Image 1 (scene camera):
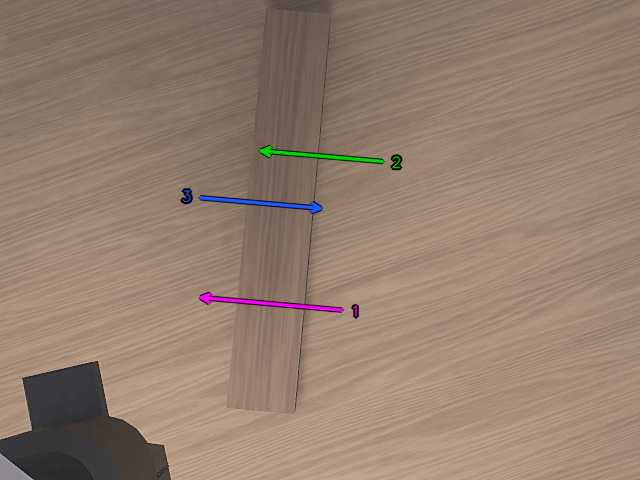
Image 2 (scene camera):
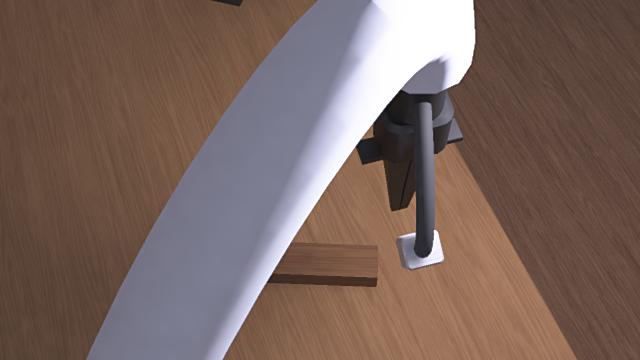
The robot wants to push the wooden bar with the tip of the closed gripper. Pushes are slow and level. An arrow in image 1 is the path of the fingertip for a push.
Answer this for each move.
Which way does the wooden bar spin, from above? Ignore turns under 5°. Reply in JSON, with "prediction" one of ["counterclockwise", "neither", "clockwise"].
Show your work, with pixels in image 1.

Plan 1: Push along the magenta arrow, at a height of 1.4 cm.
Center of mass: (280, 209)
Path: (341, 310) to (201, 297)
Looking along the push, its line passes 6.0 cm left of the center of mass.
Pushing on the left turns it clockwise.
Answer: {"prediction": "clockwise"}
